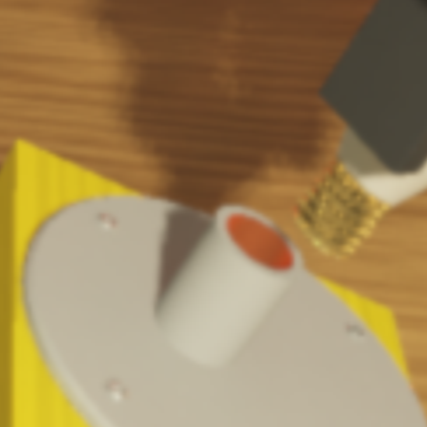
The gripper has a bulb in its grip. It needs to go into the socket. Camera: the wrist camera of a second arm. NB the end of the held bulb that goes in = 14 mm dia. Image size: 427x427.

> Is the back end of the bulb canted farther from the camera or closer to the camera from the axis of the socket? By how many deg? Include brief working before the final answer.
If it were straight, the bulb would be seen about 64° from end-on
It's seen about 73° from end-on
Its back end leans 73 - 64 = 9° farther from the camera, so its leading end points closer to the camera
Final answer: 9 degrees farther
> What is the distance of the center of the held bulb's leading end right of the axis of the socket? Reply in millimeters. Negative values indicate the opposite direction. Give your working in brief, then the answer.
Leading end at [318, 234], socket at [260, 242]
Gap along the axis ≈ 8.1 mm
Pushed straight in, it lands at [295, 266]
Its miss has a component of 42.5 px right
Scale that way ≈ 5.41 px/mm
Offset = 42.5 / 5.41 = 7.9 mm
Final answer: 7.9
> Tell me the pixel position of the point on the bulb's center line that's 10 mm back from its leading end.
[353, 193]
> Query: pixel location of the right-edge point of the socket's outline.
[292, 267]
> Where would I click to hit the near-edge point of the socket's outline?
[248, 257]
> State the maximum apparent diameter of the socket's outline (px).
82
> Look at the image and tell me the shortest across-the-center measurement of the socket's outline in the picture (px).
37
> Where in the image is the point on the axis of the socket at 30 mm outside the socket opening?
[350, 116]
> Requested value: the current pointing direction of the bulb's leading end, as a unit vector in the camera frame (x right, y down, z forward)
[-0.63, 0.64, 0.44]
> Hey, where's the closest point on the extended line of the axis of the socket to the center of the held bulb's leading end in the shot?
[283, 210]
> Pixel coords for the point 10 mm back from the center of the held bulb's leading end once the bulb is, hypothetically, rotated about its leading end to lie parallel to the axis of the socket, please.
[349, 193]
